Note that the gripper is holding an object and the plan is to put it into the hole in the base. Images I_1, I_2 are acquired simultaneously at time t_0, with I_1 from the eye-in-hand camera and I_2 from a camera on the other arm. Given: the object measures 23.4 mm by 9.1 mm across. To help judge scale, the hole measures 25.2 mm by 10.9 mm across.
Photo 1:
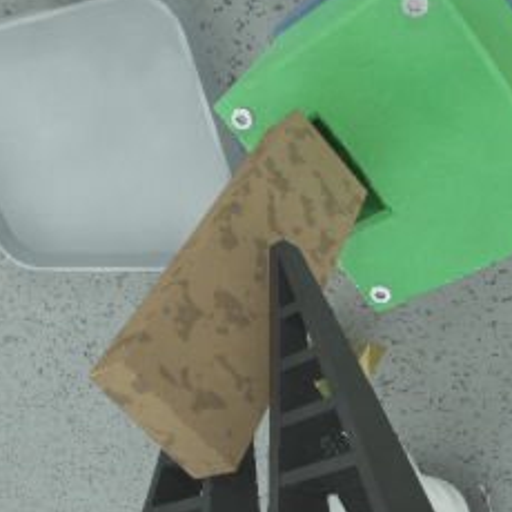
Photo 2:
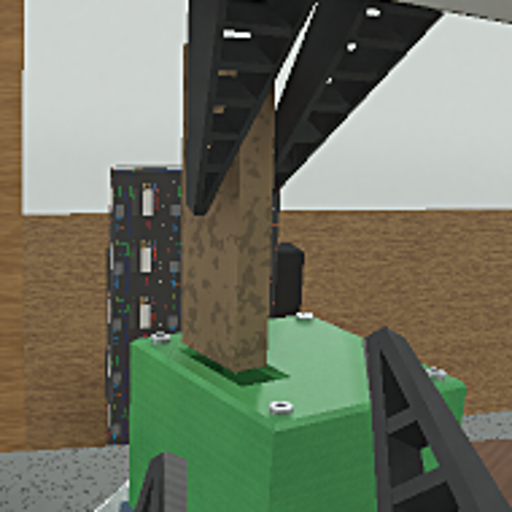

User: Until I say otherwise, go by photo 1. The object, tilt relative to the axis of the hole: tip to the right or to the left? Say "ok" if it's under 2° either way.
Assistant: ok
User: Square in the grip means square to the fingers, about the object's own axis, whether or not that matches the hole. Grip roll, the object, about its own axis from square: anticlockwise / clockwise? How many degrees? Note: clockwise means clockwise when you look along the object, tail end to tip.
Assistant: 0°
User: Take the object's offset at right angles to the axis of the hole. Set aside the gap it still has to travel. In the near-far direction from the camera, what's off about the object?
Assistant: It's too near the camera.
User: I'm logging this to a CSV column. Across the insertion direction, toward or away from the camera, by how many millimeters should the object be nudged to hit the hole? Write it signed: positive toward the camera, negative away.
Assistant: -2.8
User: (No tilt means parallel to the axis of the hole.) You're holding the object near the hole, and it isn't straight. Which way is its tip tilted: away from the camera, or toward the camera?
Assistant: toward
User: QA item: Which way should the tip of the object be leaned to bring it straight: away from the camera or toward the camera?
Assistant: The tip should be leaned 3° away from the camera.
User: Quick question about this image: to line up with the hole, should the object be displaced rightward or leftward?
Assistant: It should be displaced rightward.
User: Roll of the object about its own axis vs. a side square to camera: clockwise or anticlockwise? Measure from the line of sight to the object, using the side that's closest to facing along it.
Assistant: Clockwise
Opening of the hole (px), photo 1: (331, 177)
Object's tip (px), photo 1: (317, 159)
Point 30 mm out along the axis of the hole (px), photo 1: (289, 259)
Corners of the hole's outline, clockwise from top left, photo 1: (277, 143), (315, 120), (385, 211), (346, 231)
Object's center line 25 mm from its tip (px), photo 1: (278, 228)
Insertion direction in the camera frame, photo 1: [0.42, -0.48, 0.77]
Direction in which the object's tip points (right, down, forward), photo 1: [0.43, -0.51, 0.74]
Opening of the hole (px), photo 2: (233, 363)
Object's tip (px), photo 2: (222, 354)
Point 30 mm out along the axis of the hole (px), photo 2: (239, 239)
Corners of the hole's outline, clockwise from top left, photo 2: (186, 350), (224, 344), (282, 376), (243, 383)
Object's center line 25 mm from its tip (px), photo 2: (224, 254)
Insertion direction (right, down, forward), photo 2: [-0.03, 0.97, 0.24]
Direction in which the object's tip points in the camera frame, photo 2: [0.00, 0.96, 0.28]
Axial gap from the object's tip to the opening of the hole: 0.5 mm
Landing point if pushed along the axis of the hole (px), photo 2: (222, 356)
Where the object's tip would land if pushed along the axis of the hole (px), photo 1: (318, 158)
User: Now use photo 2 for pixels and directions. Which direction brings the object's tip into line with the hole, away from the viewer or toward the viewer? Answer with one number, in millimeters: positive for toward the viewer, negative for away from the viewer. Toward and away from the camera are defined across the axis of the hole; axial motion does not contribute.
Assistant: 4.5
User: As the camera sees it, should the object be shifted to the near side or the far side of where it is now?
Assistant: the near side
